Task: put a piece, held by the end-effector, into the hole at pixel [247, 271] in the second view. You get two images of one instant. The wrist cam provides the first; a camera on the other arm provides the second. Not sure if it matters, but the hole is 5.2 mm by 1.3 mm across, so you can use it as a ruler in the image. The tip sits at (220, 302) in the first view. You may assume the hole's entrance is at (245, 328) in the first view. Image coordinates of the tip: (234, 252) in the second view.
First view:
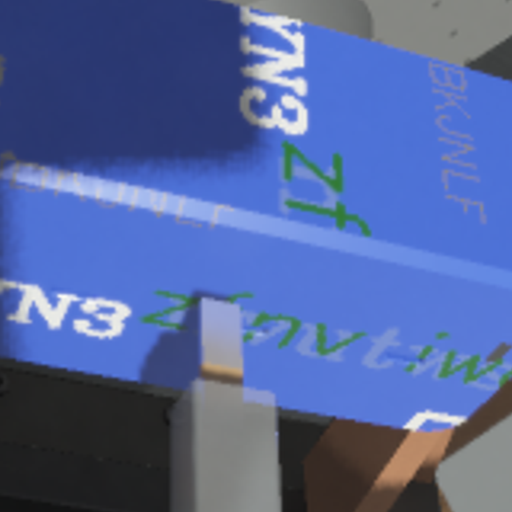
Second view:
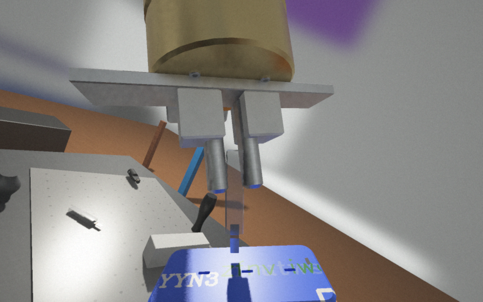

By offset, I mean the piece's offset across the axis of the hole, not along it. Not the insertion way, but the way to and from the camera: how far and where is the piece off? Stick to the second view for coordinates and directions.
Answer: 9.2 mm too far from the camera
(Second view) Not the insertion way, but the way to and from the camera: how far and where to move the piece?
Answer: 9.2 mm closer to the camera
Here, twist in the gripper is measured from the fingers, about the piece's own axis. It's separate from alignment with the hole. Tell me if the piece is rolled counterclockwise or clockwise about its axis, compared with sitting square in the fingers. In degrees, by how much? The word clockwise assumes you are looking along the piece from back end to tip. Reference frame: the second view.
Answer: Unclear from this view: probably between 33 degrees clockwise and 0 degrees. I'd look again from closer, or from another side.
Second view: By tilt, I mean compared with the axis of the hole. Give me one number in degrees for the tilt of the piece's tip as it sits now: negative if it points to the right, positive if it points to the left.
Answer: +2°
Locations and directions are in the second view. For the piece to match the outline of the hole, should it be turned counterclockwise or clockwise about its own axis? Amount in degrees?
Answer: Unclear from this view: somewhere between 26 degrees clockwise and 7 degrees counterclockwise. A closer look or another angle would help.
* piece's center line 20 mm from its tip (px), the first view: (224, 467)
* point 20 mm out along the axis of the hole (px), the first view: (244, 483)
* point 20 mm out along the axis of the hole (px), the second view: (246, 233)
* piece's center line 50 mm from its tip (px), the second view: (235, 158)
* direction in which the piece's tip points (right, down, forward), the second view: [-0.01, 0.99, 0.14]
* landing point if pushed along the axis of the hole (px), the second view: (234, 258)
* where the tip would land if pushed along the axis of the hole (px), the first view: (220, 277)
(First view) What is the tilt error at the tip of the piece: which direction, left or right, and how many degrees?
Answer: Left, 2°
